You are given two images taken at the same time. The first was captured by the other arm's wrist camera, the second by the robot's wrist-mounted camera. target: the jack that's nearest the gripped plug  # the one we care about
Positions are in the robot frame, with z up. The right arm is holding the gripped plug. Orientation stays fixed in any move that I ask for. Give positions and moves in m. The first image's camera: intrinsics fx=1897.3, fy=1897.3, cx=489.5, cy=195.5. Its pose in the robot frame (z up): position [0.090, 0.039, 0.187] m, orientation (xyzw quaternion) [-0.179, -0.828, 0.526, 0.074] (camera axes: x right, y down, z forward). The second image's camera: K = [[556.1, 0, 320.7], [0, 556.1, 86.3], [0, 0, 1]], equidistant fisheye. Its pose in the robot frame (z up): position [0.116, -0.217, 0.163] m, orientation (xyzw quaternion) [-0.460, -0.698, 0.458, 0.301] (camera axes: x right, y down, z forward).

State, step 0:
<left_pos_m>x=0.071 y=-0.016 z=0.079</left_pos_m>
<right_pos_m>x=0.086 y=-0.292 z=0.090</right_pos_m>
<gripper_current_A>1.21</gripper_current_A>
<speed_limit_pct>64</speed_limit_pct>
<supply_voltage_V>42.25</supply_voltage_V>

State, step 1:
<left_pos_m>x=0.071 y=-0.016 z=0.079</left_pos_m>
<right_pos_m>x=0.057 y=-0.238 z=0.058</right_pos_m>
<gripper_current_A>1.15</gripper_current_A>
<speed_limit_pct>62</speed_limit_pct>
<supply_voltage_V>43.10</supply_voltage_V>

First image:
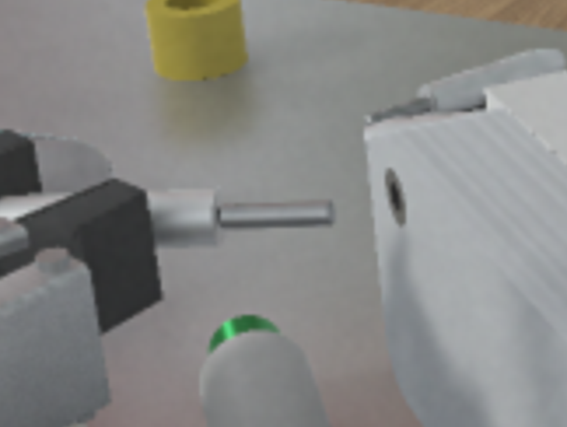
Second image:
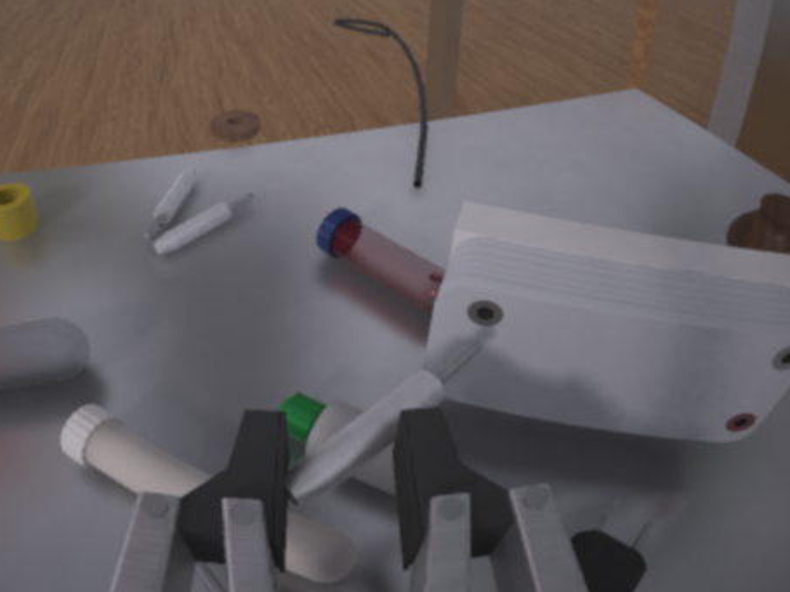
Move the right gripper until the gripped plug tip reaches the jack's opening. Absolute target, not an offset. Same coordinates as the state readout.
x=0.047 y=-0.238 z=0.058
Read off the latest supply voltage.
43.10 V
